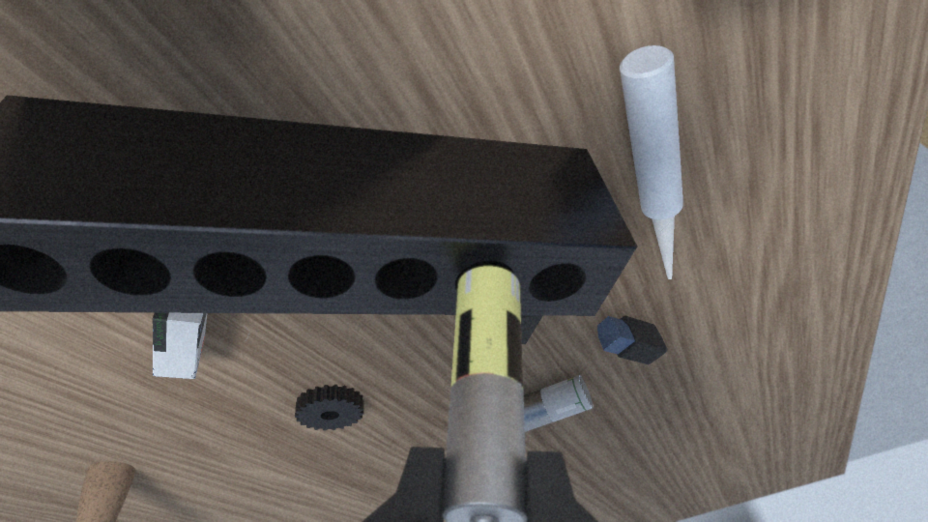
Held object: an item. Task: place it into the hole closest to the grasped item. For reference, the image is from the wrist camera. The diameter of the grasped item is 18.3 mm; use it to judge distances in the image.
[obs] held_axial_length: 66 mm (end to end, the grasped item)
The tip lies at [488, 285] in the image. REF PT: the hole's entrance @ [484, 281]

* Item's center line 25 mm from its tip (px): [487, 357]
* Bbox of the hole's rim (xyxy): [454, 260, 514, 300]
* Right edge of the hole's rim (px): [514, 274]
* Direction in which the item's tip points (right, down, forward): [0.05, -0.73, 0.68]
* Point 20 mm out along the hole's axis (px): [496, 334]
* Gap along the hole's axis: 0.0053 m
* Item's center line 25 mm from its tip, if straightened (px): [505, 357]
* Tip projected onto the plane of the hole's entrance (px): [485, 272]
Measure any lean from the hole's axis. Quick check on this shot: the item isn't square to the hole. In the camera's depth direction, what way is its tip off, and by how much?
Away from the camera, 2°
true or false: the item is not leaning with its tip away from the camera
false
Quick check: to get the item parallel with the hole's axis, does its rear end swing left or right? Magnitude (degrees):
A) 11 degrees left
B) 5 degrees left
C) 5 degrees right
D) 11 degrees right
D
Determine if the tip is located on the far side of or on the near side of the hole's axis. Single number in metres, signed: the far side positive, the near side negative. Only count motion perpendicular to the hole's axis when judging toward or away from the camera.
-0.0039
